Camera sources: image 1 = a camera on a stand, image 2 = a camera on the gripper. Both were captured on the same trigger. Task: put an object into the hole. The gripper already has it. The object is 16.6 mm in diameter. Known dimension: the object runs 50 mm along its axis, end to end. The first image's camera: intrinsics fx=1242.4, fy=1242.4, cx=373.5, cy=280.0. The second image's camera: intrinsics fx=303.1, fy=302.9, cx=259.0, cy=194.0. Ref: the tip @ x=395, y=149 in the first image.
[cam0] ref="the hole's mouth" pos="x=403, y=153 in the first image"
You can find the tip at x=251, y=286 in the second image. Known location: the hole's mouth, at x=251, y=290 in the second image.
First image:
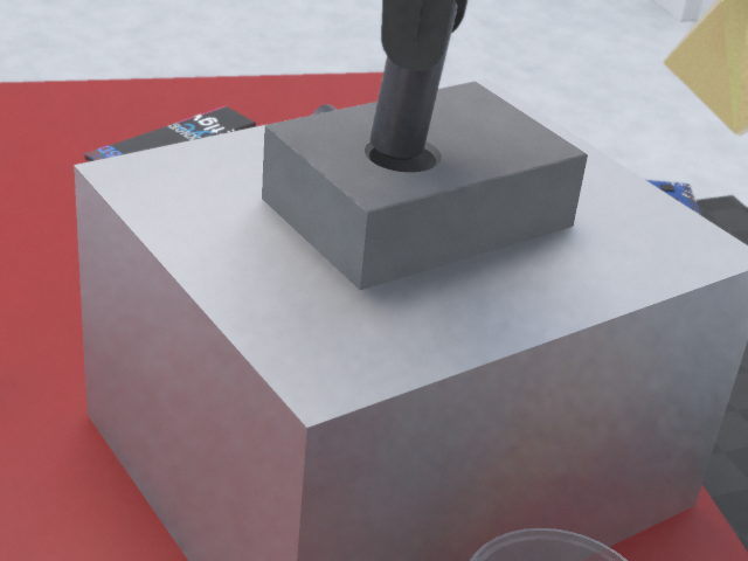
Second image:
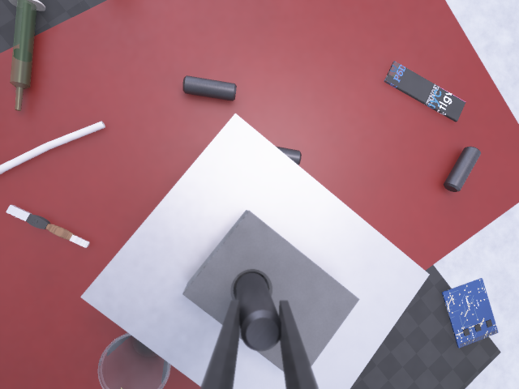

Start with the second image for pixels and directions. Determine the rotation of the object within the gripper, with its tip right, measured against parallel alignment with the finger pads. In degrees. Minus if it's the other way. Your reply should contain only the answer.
-7
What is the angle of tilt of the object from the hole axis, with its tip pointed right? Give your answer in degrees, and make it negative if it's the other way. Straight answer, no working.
2
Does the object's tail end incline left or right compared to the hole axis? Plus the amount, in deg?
Left, 2°
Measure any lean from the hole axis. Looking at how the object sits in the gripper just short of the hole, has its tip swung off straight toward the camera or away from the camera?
Its tip has swung 5° toward the camera.
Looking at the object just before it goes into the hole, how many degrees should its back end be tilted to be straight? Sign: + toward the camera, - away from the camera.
+5°
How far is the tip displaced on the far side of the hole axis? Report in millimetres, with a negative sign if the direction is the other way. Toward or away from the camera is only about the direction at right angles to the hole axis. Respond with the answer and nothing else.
-2.3
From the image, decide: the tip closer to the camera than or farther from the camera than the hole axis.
Closer
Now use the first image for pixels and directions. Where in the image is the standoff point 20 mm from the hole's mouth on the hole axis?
x=409, y=92
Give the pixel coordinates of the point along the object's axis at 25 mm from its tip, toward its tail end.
x=412, y=75
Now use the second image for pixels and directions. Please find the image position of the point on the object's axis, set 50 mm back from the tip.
x=262, y=333
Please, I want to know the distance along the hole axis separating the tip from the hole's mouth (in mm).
1.1 mm
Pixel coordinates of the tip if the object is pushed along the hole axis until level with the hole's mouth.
x=250, y=286
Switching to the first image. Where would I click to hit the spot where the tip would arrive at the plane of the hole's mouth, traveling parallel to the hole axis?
x=395, y=152
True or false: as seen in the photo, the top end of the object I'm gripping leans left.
False
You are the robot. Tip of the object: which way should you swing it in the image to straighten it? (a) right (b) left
a
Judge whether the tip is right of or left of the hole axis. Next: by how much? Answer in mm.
Left, 2.3 mm
